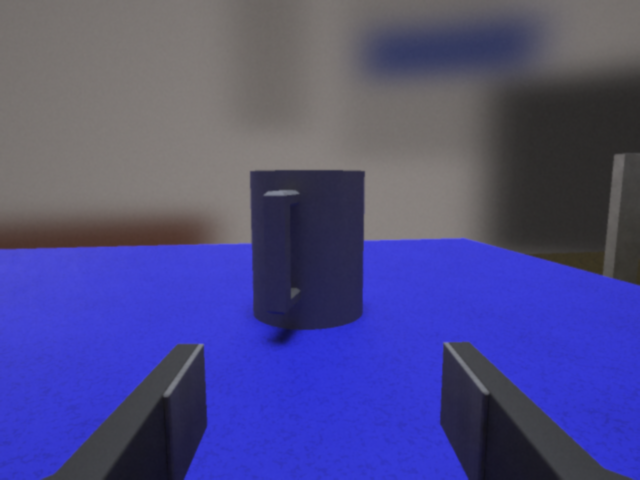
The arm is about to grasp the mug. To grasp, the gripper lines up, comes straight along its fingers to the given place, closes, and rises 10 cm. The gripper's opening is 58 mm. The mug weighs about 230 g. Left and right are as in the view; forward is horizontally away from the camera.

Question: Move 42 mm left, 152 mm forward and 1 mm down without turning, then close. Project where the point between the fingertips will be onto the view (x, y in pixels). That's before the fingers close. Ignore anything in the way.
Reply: (251, 264)

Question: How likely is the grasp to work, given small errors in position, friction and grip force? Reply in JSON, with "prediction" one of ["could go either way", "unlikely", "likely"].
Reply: {"prediction": "likely"}

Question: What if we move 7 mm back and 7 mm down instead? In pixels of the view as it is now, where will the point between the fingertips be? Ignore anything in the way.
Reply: (324, 426)

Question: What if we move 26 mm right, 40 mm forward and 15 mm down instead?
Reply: (397, 369)

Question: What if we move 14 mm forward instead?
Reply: (323, 359)
